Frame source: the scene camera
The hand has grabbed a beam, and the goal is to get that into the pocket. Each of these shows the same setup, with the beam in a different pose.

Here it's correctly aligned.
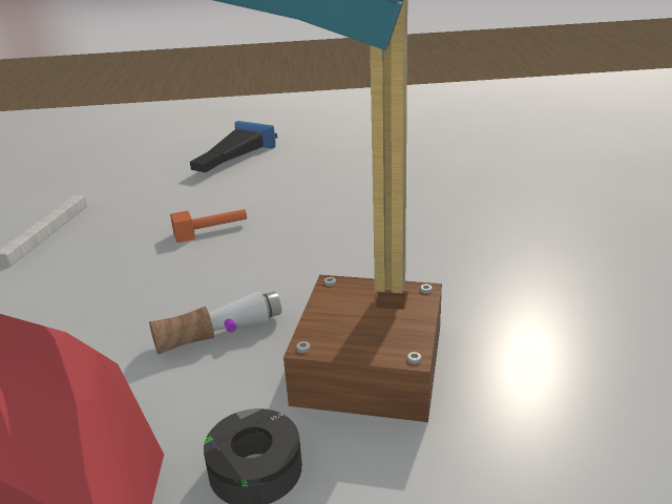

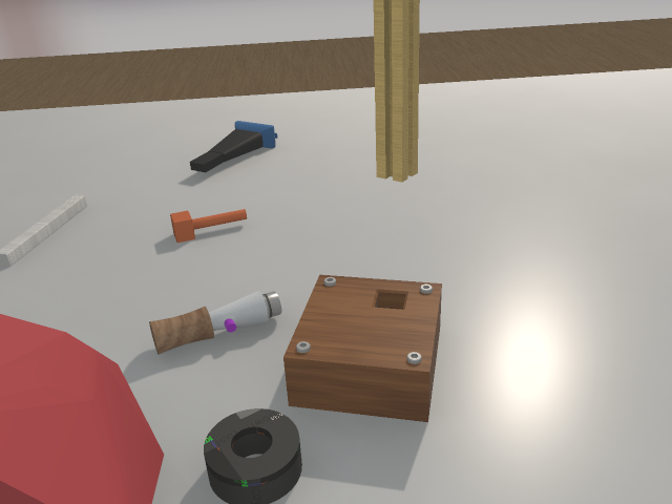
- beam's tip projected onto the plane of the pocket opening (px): [397, 299]
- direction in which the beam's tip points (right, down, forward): [0.04, 0.90, 0.44]

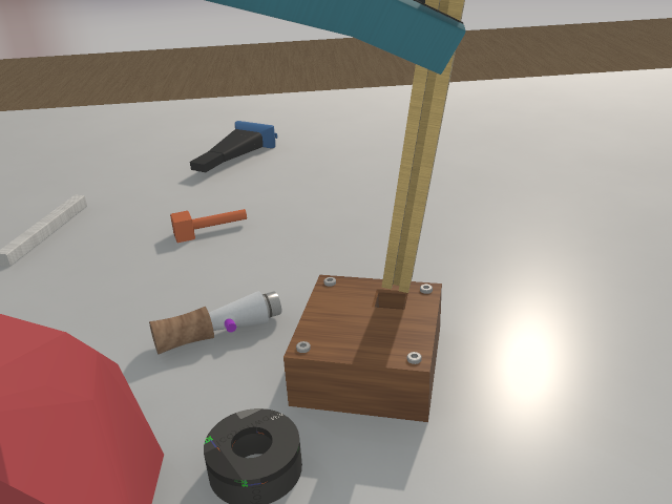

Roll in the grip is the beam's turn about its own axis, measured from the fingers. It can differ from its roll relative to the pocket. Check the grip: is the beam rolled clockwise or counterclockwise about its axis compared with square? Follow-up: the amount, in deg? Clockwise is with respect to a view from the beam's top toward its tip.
clockwise, 11°
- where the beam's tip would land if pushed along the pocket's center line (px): [397, 295]
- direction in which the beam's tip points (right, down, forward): [-0.07, 0.77, 0.64]

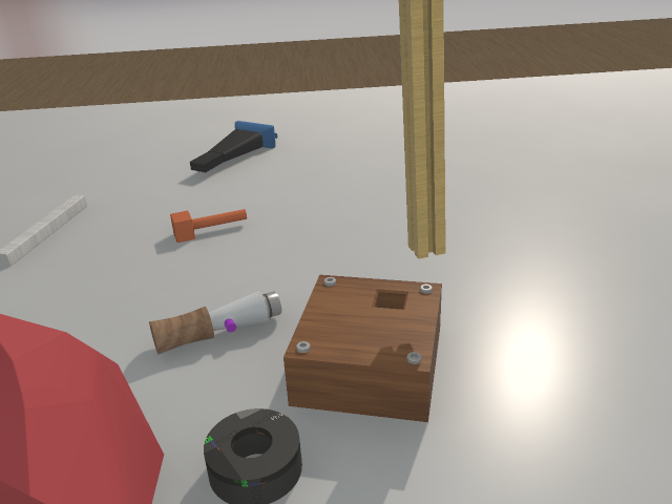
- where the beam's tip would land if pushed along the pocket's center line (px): [425, 304]
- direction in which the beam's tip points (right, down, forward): [0.09, 0.88, 0.47]

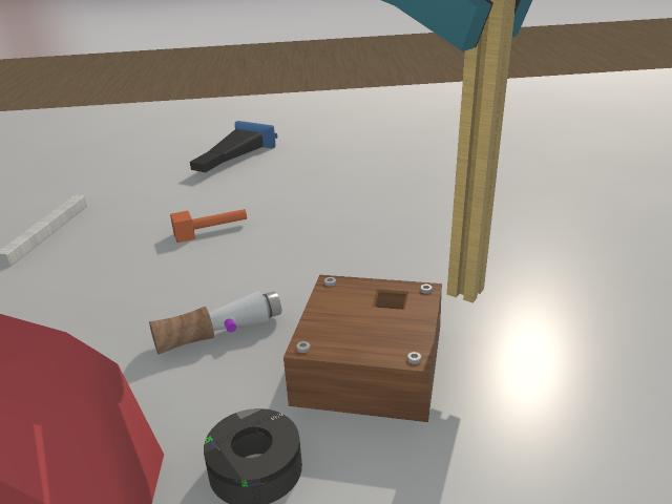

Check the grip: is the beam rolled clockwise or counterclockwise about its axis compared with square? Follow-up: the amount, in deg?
counterclockwise, 17°
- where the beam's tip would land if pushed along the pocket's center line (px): [464, 307]
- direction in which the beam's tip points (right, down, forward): [0.03, 0.85, 0.52]

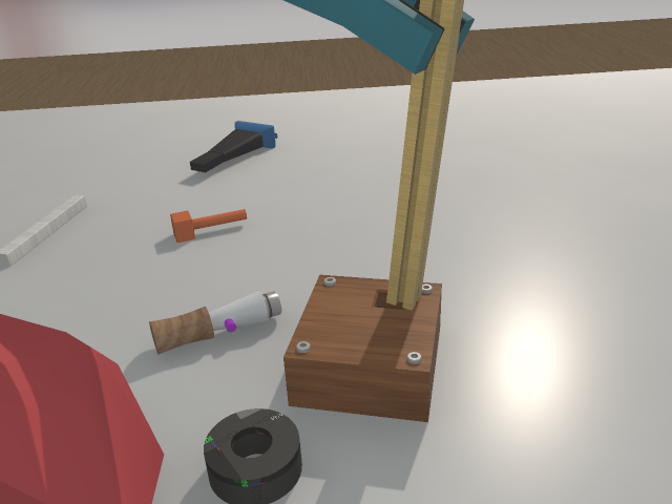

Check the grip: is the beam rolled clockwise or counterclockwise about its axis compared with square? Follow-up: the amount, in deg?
counterclockwise, 12°
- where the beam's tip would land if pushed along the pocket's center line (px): [403, 300]
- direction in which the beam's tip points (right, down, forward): [-0.05, 0.84, 0.54]

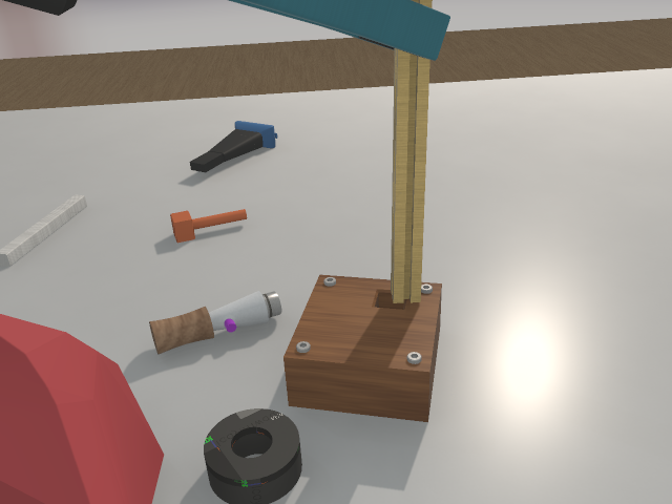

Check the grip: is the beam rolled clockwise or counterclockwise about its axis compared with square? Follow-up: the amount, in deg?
clockwise, 24°
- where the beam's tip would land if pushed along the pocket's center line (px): [405, 297]
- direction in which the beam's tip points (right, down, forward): [0.02, 0.90, 0.43]

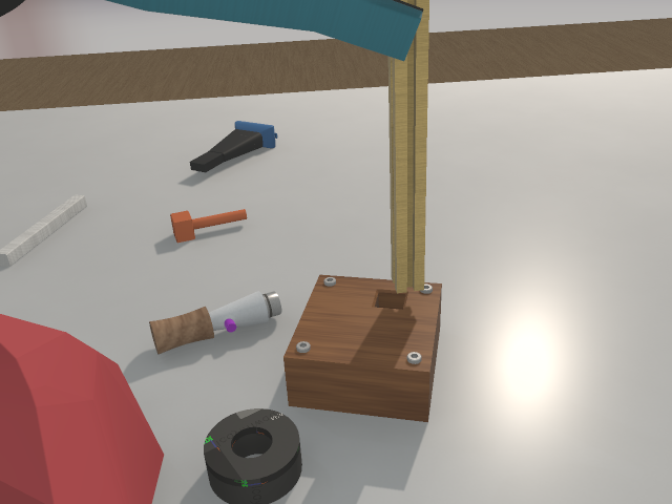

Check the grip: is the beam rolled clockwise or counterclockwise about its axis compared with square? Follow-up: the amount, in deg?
counterclockwise, 20°
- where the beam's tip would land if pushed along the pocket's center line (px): [407, 300]
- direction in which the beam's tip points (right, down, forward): [0.06, 0.84, 0.53]
